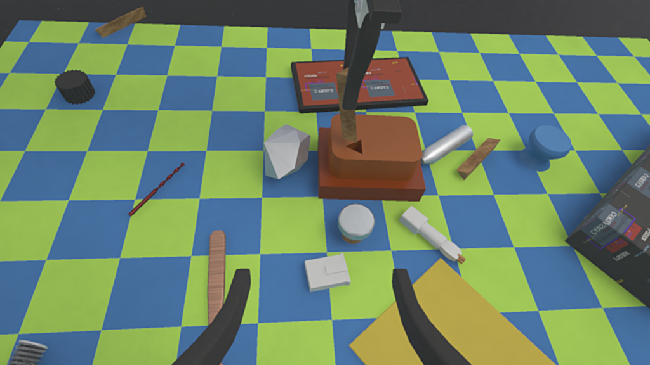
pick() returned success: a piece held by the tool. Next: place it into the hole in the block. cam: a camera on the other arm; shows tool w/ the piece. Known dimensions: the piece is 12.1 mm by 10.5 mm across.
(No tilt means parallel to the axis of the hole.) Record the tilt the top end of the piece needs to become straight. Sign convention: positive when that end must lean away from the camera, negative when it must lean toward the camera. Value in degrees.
-4°
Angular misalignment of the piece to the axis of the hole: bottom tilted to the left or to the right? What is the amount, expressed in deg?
11° right
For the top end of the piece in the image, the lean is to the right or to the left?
left
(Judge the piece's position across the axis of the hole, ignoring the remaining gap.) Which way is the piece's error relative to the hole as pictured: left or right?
Left
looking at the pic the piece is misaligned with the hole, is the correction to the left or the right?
to the right
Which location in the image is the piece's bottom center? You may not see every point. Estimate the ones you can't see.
[351, 138]
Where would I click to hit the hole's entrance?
[356, 146]
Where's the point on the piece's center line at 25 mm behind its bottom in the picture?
[349, 111]
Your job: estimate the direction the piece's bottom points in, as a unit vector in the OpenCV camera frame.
[0.11, 0.65, 0.75]
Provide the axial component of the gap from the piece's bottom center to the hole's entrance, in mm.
9
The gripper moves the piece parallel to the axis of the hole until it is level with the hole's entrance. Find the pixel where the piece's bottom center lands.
[349, 146]
